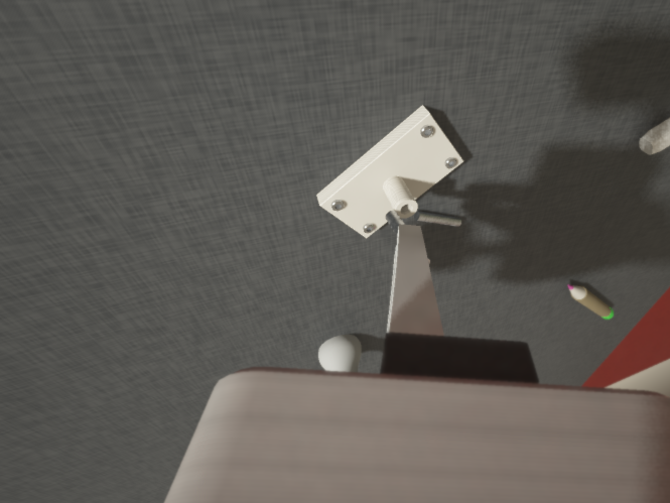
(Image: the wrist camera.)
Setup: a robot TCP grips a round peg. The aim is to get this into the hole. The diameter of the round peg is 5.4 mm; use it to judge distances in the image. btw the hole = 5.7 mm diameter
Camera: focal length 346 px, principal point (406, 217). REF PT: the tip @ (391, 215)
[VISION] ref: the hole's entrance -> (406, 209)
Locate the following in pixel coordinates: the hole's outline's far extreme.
(408, 213)

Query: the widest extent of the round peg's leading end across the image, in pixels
13 px

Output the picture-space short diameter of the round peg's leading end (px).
9 px

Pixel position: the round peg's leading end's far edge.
(393, 219)

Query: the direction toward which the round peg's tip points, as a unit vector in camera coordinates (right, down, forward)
[-0.43, -0.60, 0.67]

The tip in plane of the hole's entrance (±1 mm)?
yes

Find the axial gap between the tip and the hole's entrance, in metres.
0.0004 m

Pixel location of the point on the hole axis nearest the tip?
(406, 209)

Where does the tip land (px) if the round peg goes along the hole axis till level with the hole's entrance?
(390, 214)

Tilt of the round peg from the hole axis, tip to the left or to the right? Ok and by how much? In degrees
left, 5.7 deg
